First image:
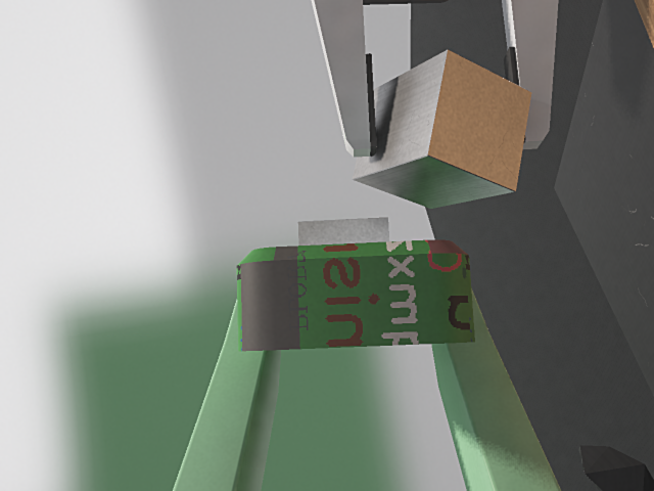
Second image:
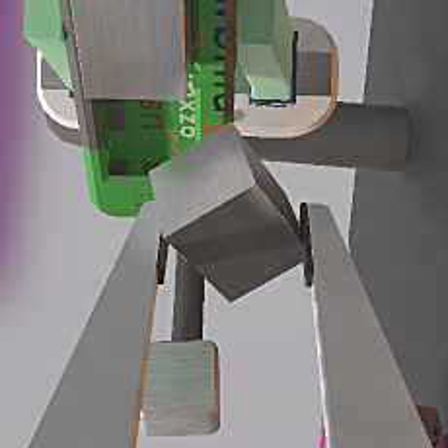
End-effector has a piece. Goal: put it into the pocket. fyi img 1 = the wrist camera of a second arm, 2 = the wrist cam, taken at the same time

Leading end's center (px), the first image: [429, 185]
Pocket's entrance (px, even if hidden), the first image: [343, 264]
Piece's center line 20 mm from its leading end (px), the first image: [446, 94]
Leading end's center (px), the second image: [220, 183]
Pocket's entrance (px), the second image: [148, 138]
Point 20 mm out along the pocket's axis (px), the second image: [138, 196]
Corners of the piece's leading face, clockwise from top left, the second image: [148, 171], [231, 120], [286, 193], [210, 237]
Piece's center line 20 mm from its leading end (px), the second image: [241, 245]
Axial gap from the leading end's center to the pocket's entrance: 15.1 mm
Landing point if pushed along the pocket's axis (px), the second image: [222, 139]
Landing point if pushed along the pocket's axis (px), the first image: [434, 260]
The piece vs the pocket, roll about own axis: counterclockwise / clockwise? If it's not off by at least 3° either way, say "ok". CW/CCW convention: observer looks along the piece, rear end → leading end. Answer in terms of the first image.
Counterclockwise
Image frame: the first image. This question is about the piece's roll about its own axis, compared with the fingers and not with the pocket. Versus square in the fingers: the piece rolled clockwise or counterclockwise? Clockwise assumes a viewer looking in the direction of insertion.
Counterclockwise
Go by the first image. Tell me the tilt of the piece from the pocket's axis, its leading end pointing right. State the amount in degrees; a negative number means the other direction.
-14
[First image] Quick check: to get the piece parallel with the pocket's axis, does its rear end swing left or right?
Left
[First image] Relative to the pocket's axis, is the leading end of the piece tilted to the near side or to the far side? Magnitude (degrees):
Near side, 4°
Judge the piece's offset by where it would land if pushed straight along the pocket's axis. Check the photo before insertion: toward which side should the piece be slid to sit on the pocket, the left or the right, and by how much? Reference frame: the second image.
The left, 17.8 mm
